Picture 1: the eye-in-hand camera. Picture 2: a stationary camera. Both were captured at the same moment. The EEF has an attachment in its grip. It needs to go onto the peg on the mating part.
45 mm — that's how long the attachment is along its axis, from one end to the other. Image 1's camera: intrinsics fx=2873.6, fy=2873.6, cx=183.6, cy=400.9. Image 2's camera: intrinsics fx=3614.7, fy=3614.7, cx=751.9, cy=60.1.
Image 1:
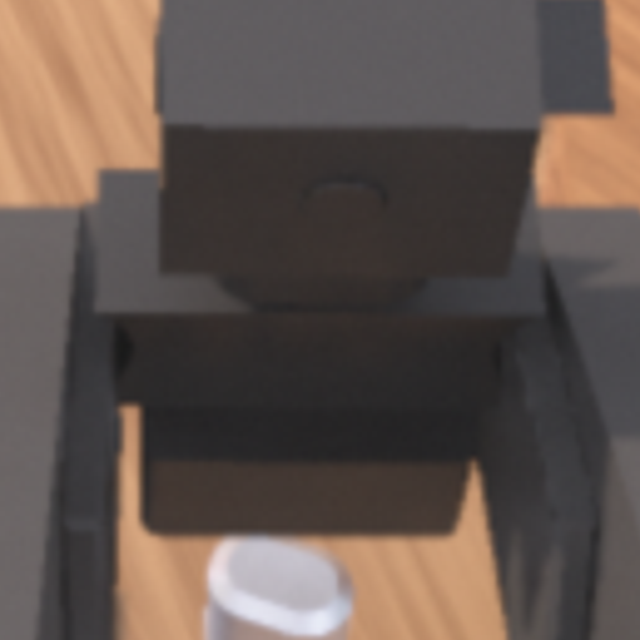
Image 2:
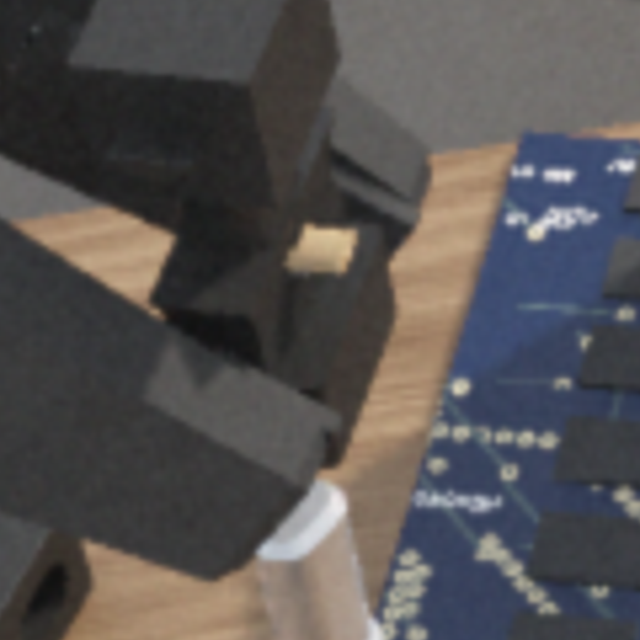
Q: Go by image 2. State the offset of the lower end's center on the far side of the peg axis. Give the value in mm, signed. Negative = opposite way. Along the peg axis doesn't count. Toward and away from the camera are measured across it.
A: -1.1
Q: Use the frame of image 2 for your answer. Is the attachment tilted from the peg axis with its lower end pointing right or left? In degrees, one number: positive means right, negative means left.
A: 1
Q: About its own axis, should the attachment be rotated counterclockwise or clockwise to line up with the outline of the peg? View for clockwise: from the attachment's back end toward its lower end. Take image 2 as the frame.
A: Clockwise
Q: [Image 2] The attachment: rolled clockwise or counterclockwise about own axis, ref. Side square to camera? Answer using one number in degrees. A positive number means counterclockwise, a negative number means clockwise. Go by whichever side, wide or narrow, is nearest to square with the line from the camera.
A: -28
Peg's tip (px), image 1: (282, 575)
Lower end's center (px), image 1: (297, 421)
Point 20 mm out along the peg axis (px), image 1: (295, 440)
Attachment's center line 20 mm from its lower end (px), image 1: (316, 256)
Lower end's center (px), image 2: (285, 379)
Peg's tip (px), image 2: (295, 511)
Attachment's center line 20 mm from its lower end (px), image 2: (246, 218)
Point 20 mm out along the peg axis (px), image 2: (260, 362)
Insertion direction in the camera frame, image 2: [0.06, 0.73, 0.69]
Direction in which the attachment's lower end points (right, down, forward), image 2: [0.07, 0.72, 0.69]
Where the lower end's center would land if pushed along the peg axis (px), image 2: (316, 516)
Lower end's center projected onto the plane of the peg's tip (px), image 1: (285, 547)
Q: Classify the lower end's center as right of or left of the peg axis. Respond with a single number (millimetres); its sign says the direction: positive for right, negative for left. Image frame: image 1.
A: 0.0
